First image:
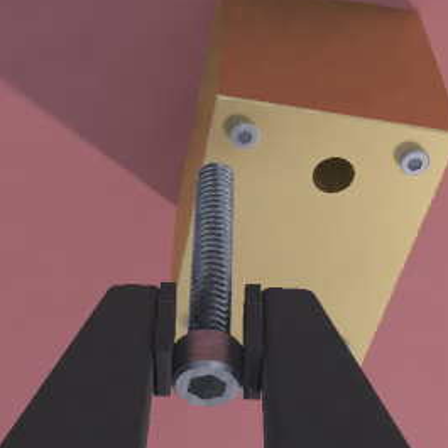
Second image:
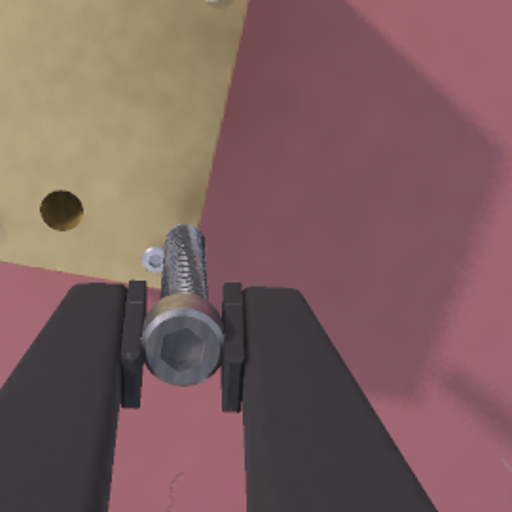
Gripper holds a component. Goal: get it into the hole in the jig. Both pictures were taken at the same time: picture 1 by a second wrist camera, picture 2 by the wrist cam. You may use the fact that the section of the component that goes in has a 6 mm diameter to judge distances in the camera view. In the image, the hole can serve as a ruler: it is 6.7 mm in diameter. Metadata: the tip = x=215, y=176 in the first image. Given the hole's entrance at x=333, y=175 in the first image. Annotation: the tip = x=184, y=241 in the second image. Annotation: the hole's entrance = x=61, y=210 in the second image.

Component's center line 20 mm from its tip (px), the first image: x=211, y=264
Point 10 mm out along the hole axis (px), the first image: x=338, y=210
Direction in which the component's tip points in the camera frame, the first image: [0.10, -0.77, 0.64]
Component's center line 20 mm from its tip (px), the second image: x=184, y=284
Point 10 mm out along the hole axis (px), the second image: x=53, y=236
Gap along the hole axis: 5 mm
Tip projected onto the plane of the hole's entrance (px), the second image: x=185, y=229
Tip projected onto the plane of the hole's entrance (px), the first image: x=216, y=159
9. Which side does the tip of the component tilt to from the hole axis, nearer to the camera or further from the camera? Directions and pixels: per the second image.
Further
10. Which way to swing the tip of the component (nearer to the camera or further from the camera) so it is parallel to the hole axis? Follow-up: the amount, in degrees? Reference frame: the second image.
7 deg nearer
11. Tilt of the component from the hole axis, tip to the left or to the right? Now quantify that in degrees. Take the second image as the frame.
1 deg right
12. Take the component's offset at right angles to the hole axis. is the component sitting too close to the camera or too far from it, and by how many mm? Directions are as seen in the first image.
too close to the camera, 5 mm
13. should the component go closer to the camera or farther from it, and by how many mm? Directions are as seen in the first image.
farther from the camera, 5 mm
